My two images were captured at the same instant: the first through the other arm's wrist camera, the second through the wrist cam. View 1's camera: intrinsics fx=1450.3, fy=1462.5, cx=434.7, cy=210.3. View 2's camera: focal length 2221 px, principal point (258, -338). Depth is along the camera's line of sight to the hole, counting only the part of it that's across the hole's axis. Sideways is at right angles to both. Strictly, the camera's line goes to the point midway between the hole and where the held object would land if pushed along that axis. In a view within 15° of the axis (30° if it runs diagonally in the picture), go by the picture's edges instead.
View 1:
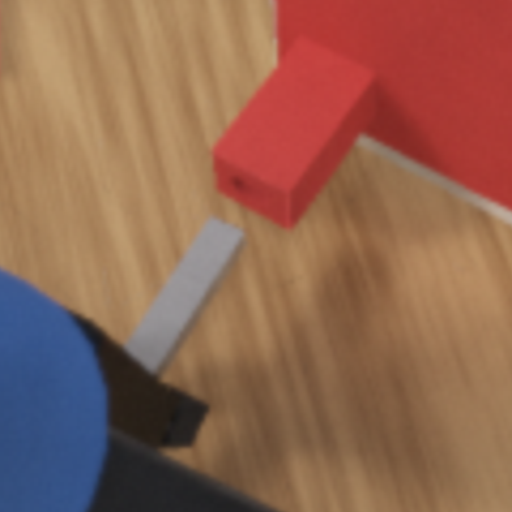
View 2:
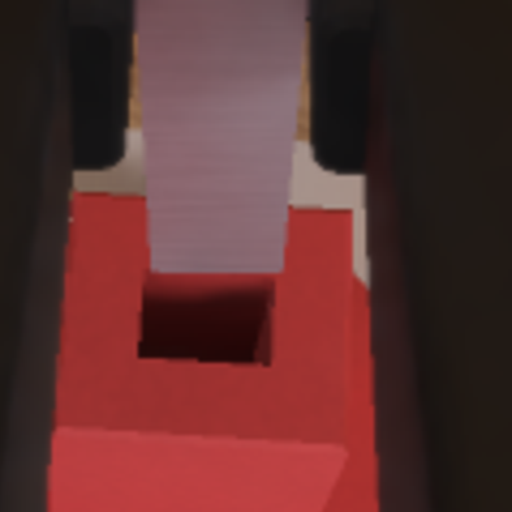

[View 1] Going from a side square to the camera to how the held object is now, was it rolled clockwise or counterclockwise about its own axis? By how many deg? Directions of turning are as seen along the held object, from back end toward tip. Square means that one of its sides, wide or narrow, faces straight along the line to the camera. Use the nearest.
Unclear from this view: probably between 9° clockwise and 41° counterclockwise. A closer look or another angle would help.
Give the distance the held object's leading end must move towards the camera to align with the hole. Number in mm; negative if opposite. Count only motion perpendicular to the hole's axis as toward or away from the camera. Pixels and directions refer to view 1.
2
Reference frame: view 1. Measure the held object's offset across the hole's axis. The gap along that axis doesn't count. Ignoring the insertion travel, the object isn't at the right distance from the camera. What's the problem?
It's too far from the camera.
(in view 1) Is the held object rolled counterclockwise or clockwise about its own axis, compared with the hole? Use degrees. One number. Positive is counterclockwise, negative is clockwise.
2
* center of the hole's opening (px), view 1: (251, 192)
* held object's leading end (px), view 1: (229, 229)
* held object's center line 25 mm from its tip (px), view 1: (158, 338)
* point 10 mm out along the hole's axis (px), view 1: (221, 232)
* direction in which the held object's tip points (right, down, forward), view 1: [0.44, -0.76, 0.47]
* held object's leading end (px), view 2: (217, 232)
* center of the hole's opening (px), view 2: (207, 316)
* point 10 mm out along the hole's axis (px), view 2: (219, 262)
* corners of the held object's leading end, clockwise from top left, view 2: (153, 191), (282, 192), (282, 275), (151, 273)
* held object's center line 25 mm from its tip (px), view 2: (220, 56)
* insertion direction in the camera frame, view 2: [-0.08, 0.55, 0.83]
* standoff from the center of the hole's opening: 7 mm
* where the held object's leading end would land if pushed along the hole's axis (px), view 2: (208, 274)
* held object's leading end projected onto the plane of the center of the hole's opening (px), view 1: (251, 199)
